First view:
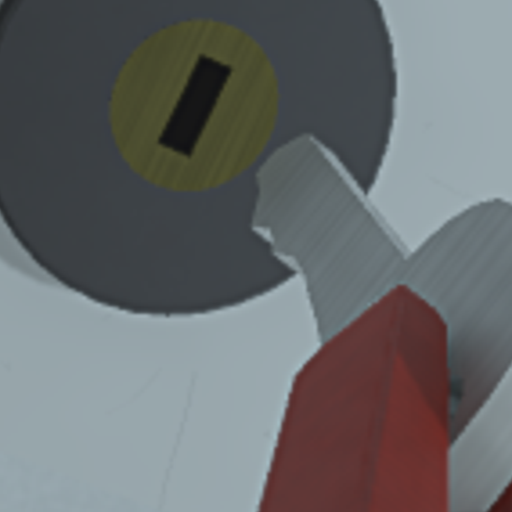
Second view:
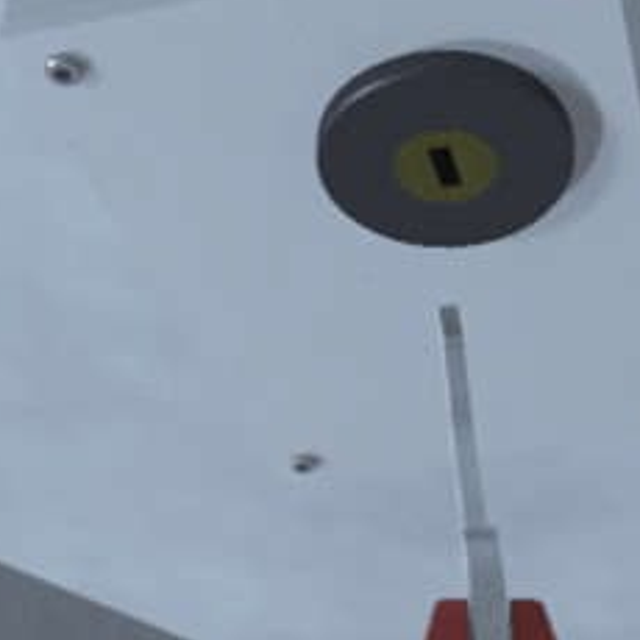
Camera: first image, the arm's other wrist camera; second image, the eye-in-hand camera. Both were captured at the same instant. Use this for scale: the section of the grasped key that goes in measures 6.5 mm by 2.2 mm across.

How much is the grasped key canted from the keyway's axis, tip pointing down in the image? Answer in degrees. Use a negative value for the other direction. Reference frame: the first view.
1

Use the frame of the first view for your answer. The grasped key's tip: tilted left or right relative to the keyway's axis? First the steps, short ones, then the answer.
Tip at (278, 171)
30 mm back along its center line: (381, 321)
If it were straight, that would be at (435, 329)
The difference has a component of 53.3 px left
At about 18.38 px/mm, that's 53.3 / 18.38 = 2.9 mm
Its tail end leans asin(2.9 / 30) = 6° that way, so its tip points right
Answer: Right

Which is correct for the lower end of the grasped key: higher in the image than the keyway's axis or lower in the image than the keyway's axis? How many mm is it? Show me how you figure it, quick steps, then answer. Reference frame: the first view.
Tip at (278, 171), keyway at (195, 105)
Gap along the axis ≈ 21.0 mm
Pushed straight in, it lands at (199, 92)
Its miss has a component of 12.5 px up in the image
Scale that way ≈ 13.75 px/mm
Offset = 12.5 / 13.75 = 0.9 mm
Answer: Higher, 0.9 mm

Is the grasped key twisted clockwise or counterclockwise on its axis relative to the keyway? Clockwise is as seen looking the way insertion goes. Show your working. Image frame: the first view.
Across its tip, its midline runs from (268, 184) to (288, 159)
Matched to the keyway, that would run from (271, 185) to (285, 158)
So it's rolled about 14° clockwise
Answer: Clockwise
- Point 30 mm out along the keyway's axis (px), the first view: (314, 228)
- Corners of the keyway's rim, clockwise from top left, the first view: (200, 53), (233, 67), (190, 157), (156, 143)
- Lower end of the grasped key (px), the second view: (448, 310)
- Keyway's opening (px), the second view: (445, 166)
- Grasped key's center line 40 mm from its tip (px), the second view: (484, 625)
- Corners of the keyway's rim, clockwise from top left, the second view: (426, 148), (449, 144), (463, 184), (441, 188)
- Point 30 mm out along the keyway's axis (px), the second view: (444, 372)
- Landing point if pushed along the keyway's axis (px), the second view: (448, 172)
